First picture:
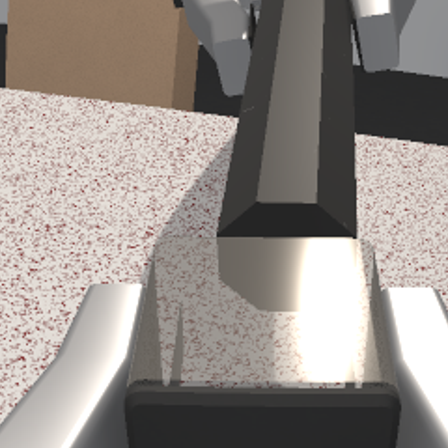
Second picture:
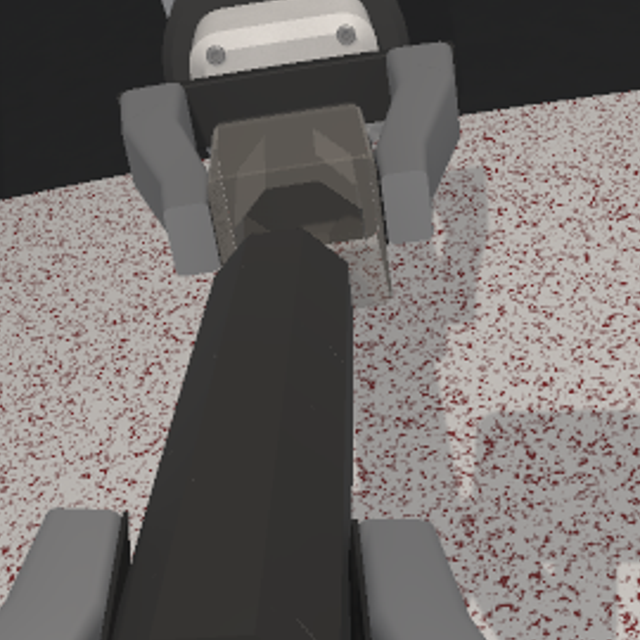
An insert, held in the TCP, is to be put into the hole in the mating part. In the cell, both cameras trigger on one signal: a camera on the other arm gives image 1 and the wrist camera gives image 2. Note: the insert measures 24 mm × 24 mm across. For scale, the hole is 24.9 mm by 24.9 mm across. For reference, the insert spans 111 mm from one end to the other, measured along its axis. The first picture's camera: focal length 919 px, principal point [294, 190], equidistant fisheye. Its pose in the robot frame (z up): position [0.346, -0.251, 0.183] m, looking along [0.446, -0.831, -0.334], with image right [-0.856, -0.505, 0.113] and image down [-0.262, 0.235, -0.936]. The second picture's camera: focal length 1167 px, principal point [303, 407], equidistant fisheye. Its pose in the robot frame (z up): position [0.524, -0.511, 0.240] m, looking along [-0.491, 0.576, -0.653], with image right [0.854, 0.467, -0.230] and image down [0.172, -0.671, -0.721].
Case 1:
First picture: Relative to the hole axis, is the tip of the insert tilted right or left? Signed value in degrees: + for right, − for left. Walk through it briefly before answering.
Tip at [286, 259]
50 mm back along its center line: [298, 117]
If it were straight, that would be at [283, 135]
The difference has a component of 14.6 px right
At about 4.57 px/mm, that's 14.6 / 4.57 = 3.2 mm
Its back end leans asin(3.2 / 50) = 4° that way, so its tip points left
Answer: -4
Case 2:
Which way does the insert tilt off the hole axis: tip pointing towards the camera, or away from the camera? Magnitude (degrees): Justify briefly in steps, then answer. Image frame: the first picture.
Tip at [286, 259]
50 mm back along its center line: [298, 117]
If it were straight, that would be at [283, 135]
The difference has a component of 18.4 px towards the camera
At about 4.14 px/mm, that's 18.4 / 4.14 = 4.4 mm
Its back end leans asin(4.4 / 50) = 5° that way, so its tip points away from the camera
Answer: Away, 5°
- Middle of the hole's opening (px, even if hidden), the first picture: [263, 325]
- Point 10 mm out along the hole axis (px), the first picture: [263, 288]
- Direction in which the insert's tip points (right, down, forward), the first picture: [-0.04, 0.56, -0.83]
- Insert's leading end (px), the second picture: [284, 294]
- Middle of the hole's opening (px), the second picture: [302, 243]
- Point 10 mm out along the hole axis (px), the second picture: [303, 265]
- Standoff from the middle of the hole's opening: 19.4 mm
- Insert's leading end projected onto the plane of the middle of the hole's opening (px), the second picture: [282, 249]
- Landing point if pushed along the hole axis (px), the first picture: [288, 328]
